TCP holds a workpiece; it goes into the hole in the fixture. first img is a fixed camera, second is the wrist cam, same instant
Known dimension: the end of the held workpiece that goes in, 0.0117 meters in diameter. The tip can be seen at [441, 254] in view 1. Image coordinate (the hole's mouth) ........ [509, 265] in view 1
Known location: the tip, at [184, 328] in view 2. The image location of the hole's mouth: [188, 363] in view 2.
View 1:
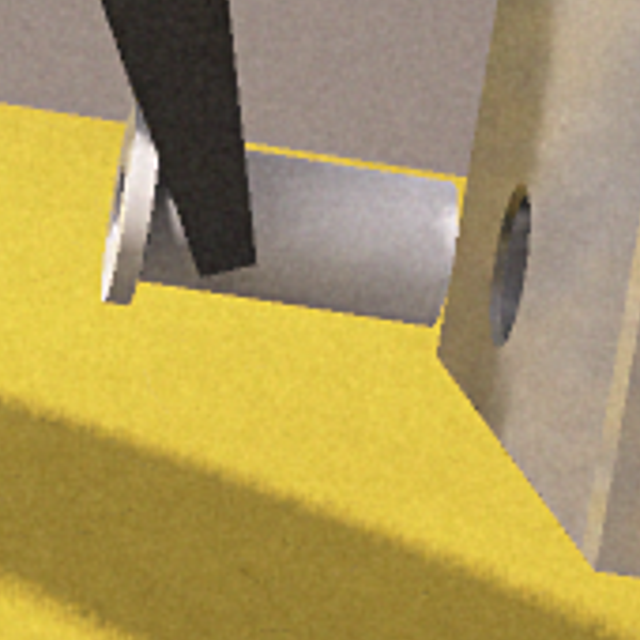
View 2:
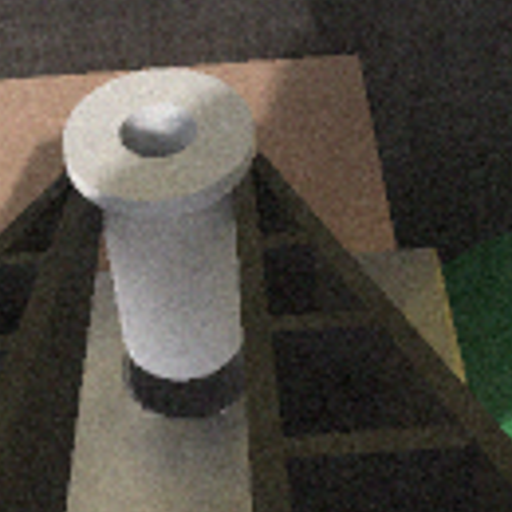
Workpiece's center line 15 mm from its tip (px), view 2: [170, 222]
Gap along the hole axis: 0.0056 m
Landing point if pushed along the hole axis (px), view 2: [189, 363]
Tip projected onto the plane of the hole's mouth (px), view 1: [509, 265]

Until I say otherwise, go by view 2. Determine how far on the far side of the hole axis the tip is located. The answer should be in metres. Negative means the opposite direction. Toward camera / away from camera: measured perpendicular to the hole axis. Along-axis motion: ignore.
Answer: 0.0000
